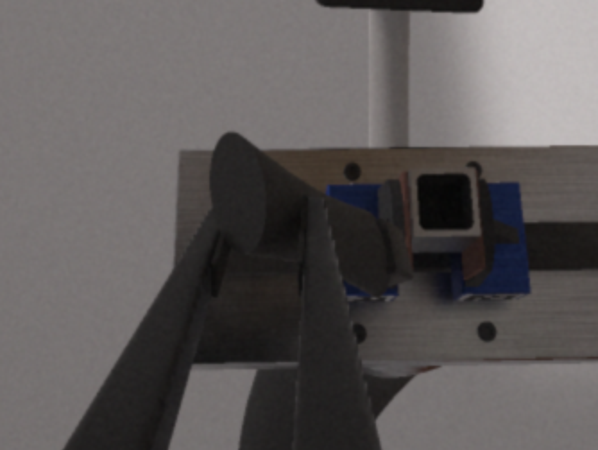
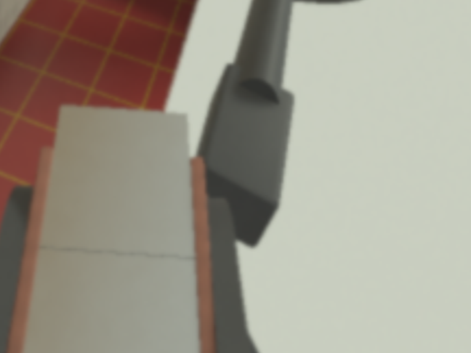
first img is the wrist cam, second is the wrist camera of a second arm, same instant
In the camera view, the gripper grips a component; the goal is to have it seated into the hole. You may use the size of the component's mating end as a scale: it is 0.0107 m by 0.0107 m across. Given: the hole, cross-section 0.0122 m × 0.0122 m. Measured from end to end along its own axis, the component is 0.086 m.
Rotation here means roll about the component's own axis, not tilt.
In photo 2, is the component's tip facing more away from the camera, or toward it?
Toward
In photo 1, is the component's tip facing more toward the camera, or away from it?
Away
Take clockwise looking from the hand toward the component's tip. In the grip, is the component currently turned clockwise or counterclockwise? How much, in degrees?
11° counterclockwise
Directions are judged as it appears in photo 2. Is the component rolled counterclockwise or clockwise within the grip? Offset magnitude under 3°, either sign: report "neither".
Clockwise
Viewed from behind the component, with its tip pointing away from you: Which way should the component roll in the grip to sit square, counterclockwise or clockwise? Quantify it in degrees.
11° clockwise
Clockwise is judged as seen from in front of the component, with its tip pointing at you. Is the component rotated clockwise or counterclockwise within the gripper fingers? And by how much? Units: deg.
11° clockwise
